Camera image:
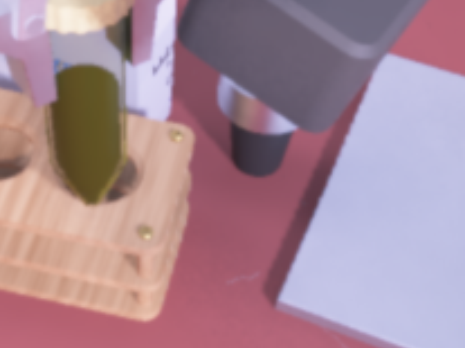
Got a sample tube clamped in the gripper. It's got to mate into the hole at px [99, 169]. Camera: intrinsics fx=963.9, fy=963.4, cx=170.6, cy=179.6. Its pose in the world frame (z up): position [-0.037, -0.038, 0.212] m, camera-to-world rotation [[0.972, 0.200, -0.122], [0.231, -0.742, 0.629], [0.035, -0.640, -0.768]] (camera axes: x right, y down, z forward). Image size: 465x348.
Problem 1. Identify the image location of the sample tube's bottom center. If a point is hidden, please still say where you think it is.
(91, 200)
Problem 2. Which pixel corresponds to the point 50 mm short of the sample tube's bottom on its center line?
(82, 66)
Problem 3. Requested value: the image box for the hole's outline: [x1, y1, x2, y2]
[61, 141, 137, 199]
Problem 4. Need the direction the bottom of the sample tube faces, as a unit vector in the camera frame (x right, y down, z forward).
[-0.02, 0.66, 0.75]
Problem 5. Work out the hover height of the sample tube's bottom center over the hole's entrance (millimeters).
9 mm
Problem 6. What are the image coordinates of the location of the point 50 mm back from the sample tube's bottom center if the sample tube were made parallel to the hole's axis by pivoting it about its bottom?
(85, 70)
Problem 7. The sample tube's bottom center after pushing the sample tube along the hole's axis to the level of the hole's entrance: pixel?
(92, 220)
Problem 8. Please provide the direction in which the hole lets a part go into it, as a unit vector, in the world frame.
[0.00, 0.00, -1.00]
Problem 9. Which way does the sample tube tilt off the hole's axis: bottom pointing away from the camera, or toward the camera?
Toward
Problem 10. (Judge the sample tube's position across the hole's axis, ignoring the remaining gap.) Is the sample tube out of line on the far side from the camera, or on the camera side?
On the camera side, 19 mm.
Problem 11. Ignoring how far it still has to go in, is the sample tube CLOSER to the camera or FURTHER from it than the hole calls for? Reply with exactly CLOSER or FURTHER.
CLOSER
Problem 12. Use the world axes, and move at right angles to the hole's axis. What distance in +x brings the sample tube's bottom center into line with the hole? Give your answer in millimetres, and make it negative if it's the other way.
-3
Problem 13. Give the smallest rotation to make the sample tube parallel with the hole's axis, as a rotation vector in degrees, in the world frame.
[1, 1, 0]
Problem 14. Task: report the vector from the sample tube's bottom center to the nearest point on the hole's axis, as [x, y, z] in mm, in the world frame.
[-3.4, 19.1, 0.0]
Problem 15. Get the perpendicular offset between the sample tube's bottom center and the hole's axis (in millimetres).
19 mm
